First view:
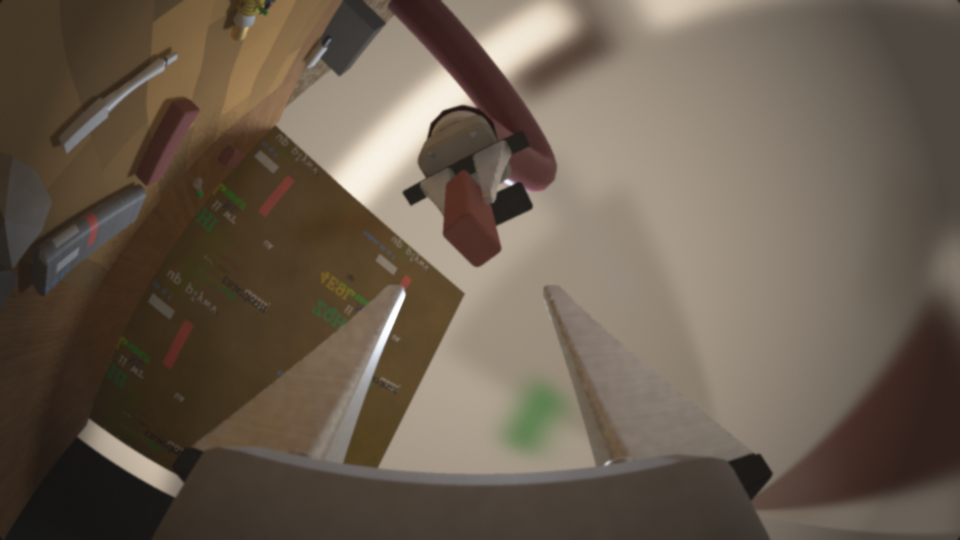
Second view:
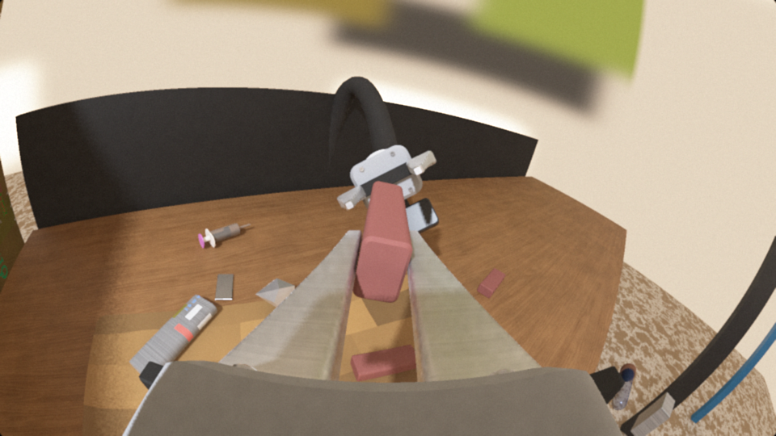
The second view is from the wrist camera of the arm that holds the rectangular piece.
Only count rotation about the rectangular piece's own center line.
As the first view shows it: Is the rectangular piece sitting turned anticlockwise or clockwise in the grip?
Anticlockwise
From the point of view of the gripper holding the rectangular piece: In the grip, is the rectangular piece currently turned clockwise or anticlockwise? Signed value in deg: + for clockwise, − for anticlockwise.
12.5
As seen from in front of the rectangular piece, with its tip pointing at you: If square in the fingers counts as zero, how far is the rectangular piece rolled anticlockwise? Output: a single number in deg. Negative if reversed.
12.5
